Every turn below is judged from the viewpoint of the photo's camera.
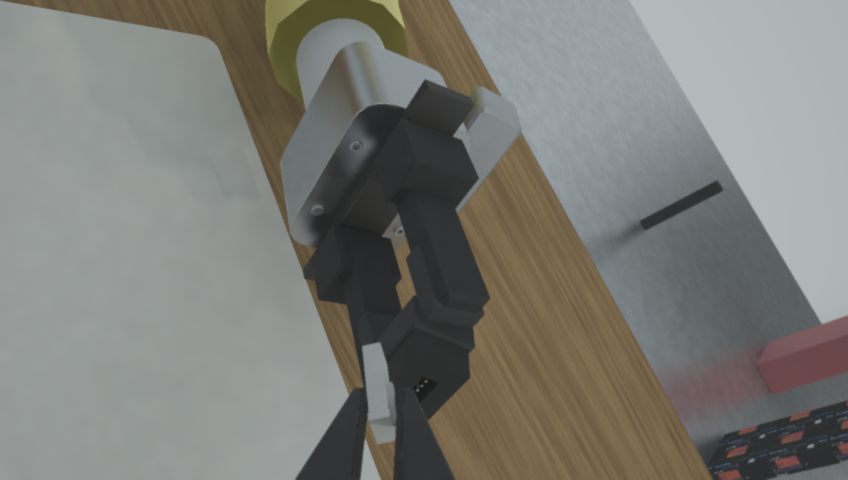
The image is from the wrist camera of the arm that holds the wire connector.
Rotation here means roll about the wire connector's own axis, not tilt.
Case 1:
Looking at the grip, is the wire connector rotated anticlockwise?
yes
